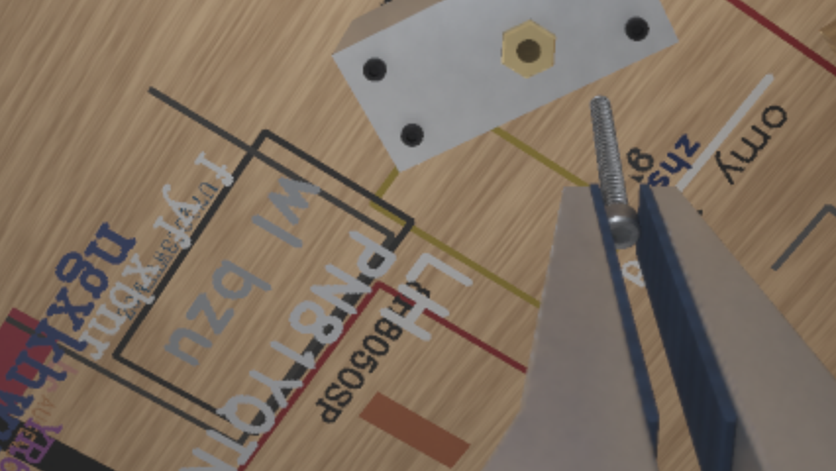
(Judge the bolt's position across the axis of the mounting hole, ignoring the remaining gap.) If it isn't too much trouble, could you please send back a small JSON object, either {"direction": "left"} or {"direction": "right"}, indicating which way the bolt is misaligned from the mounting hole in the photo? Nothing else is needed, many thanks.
{"direction": "right"}
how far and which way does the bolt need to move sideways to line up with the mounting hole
8.6 mm left
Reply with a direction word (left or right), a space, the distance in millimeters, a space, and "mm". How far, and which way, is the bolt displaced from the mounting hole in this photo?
right 8.6 mm
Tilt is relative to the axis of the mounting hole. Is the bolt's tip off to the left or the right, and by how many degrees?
The right, 5.1°
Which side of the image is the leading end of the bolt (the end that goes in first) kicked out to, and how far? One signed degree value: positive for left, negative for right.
-5.1°
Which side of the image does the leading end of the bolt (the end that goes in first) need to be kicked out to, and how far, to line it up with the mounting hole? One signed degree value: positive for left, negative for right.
5.1°
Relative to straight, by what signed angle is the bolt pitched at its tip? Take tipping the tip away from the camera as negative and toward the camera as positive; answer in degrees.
+9.7°
